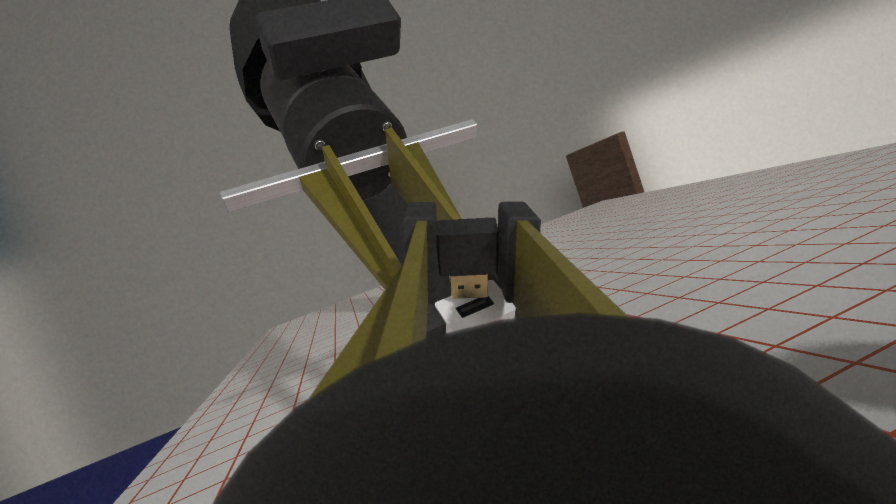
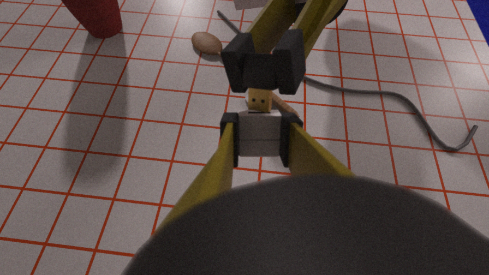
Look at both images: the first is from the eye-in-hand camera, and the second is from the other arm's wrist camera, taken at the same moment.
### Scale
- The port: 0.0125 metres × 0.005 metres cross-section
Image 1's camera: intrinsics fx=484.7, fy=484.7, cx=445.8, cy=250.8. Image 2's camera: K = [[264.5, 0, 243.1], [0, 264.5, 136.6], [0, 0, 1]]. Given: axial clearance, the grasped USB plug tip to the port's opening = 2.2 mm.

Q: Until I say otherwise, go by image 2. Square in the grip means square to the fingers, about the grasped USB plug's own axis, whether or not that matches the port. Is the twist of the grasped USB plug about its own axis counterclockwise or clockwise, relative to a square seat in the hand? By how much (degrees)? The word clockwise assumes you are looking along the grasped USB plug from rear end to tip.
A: 0.1 degrees clockwise
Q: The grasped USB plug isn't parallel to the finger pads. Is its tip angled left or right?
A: left
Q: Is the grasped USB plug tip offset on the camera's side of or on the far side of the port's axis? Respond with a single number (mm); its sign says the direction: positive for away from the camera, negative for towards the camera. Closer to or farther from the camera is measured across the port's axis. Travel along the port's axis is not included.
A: -4.0
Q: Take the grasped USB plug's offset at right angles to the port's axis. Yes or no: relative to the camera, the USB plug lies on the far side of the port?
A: No
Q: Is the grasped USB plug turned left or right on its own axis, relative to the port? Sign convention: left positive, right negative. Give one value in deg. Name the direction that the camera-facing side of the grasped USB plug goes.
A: 26.9
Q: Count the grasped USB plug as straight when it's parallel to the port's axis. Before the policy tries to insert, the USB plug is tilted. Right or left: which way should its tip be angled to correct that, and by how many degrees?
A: Right, 1.6 degrees
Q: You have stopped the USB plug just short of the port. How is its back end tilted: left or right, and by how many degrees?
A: Right, 1.6°
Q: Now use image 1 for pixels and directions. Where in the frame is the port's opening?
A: (474, 305)
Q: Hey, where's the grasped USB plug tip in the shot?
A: (469, 293)
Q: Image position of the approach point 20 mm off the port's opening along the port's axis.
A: (475, 263)
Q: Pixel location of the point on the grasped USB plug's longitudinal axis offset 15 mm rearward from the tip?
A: (468, 261)
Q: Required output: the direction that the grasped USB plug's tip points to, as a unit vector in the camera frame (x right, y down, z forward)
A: [0.06, 0.73, 0.68]
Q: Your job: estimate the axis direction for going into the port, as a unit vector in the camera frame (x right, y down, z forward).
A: [0.03, 0.72, 0.69]
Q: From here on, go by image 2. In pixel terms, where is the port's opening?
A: (259, 112)
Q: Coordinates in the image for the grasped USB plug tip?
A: (259, 110)
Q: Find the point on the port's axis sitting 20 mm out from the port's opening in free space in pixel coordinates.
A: (259, 75)
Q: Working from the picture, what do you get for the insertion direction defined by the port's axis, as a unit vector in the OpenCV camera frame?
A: [0.00, 0.95, 0.31]
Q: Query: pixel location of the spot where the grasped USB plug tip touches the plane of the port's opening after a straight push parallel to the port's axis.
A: (259, 114)
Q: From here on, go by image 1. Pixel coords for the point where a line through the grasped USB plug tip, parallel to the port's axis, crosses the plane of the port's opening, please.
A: (469, 297)
